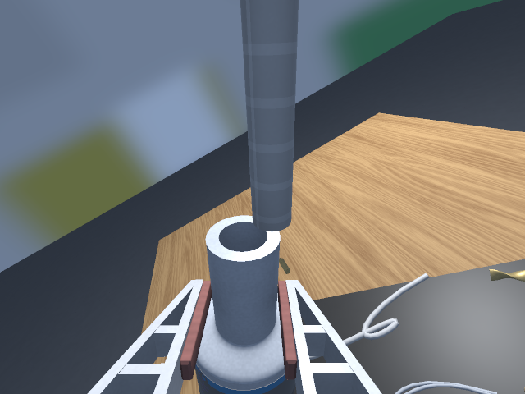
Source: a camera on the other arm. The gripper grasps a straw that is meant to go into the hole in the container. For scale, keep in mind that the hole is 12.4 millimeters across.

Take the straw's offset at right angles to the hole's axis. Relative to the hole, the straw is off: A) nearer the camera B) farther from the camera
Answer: B
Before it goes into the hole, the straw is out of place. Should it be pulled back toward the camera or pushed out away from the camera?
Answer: Pulled back
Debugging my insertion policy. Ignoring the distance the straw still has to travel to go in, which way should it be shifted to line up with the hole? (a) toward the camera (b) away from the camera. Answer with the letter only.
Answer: a
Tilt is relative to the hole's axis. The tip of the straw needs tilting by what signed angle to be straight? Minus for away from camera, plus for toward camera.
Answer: +2°
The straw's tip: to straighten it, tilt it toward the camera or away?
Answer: Toward, by 2°.
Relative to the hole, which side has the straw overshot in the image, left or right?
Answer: Right
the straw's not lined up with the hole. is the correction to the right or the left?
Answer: to the left
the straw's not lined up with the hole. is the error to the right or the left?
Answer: to the right
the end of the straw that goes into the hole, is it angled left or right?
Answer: right
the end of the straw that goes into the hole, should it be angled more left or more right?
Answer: left
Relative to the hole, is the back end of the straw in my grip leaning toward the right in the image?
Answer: No
